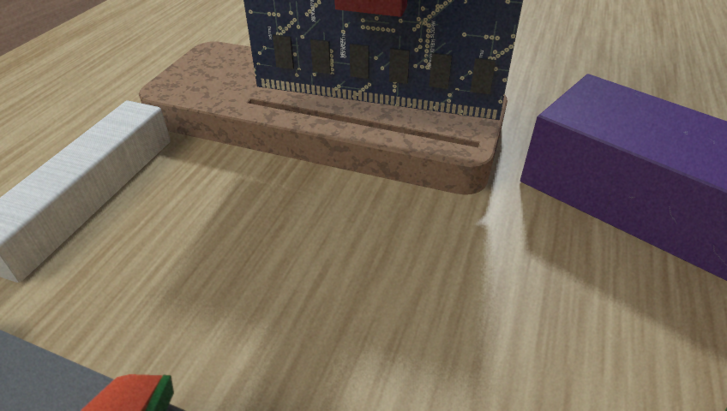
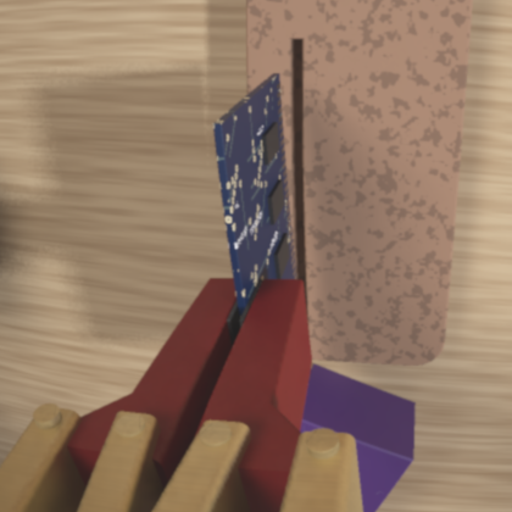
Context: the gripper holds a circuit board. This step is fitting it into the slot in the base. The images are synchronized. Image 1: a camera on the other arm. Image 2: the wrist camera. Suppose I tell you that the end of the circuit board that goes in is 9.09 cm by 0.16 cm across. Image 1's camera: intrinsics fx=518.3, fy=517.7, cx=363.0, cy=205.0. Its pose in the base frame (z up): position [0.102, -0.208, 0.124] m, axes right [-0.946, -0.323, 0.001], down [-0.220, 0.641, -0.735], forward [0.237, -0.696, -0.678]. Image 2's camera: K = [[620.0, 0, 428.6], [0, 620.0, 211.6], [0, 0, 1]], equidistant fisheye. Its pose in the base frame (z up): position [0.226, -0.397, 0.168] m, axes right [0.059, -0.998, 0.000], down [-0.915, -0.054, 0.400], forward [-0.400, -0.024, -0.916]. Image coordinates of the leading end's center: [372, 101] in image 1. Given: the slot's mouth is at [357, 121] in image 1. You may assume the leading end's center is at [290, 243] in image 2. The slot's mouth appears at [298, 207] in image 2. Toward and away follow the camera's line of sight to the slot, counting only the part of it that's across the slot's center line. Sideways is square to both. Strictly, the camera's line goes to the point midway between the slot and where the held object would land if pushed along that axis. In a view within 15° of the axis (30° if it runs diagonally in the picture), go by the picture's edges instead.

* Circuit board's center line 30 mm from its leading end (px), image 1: [373, 20]
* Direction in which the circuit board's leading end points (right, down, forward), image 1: [0.00, 0.75, 0.66]
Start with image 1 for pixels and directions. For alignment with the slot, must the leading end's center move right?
No
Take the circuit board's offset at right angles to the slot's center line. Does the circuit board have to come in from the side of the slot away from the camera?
No
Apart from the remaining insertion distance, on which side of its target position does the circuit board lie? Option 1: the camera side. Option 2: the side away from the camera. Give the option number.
1
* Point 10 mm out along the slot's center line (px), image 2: [290, 223]
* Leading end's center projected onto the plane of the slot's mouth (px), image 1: [372, 124]
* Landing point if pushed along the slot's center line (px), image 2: [297, 227]
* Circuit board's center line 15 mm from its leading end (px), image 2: [279, 270]
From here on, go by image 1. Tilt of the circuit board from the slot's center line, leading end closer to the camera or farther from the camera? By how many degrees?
Closer, 1°
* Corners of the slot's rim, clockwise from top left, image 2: [290, 42], [302, 42], [308, 343], [298, 342]
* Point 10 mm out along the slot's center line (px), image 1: [357, 98]
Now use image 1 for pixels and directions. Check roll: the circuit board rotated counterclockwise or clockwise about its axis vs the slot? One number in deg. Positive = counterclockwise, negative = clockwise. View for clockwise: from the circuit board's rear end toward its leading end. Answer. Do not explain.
3
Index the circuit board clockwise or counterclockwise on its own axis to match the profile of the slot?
Clockwise
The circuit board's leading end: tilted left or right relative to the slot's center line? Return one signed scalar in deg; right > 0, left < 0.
0
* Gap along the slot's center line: 10 mm
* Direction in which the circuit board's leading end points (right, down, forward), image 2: [-0.02, -0.39, 0.92]
